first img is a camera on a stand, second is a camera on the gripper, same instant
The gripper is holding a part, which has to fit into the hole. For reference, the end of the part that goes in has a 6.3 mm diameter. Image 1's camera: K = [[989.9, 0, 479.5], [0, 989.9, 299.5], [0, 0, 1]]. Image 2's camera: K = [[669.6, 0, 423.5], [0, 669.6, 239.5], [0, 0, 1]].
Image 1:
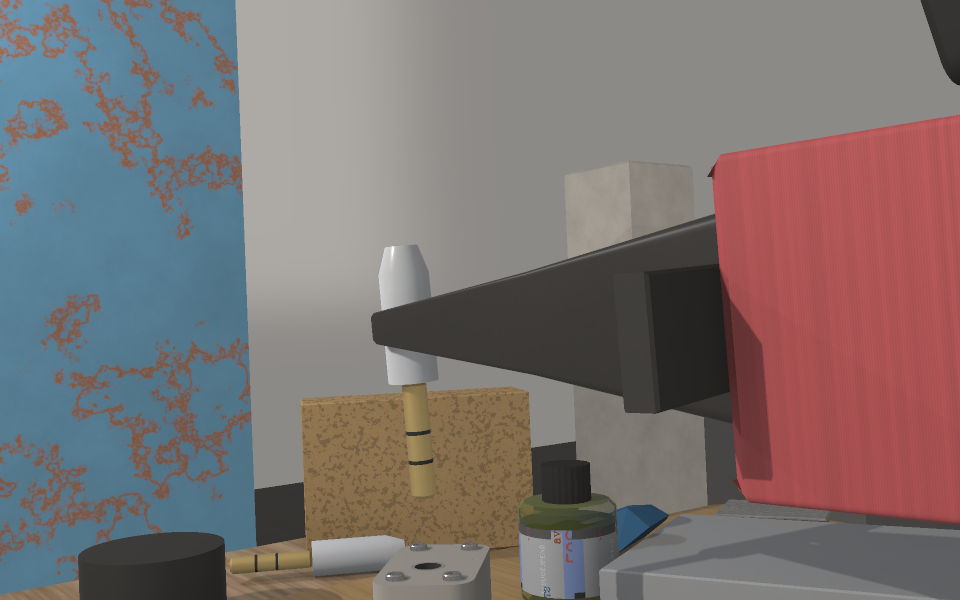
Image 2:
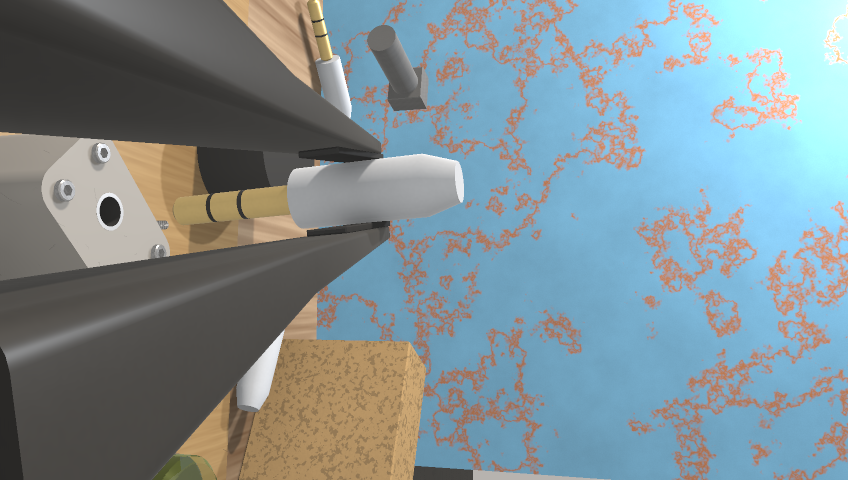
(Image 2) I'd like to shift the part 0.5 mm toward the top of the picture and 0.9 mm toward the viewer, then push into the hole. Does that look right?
Not yet. Tilt the part's back end 4° toward the bottom of the picture, pivoting on its tip. Then make that move, and slide it straight in.
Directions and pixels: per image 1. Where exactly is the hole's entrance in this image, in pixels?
(428, 566)
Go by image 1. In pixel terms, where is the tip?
(424, 497)
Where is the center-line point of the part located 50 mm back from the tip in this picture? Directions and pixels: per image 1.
(406, 303)
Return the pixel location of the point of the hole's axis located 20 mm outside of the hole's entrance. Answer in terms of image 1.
(424, 487)
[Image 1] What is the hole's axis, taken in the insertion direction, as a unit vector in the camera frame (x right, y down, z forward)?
[0.04, 1.00, -0.01]
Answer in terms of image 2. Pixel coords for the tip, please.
(178, 211)
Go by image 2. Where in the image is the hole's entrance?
(110, 211)
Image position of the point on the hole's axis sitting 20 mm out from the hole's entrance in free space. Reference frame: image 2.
(186, 209)
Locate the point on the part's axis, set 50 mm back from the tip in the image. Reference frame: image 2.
(389, 189)
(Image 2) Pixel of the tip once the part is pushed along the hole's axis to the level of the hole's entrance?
(113, 213)
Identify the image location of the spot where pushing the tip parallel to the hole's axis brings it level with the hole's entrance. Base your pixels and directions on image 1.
(427, 565)
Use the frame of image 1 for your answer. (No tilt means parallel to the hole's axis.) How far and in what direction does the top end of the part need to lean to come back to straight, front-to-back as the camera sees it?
2° away from the camera
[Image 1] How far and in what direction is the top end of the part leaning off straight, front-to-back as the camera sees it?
2° toward the camera
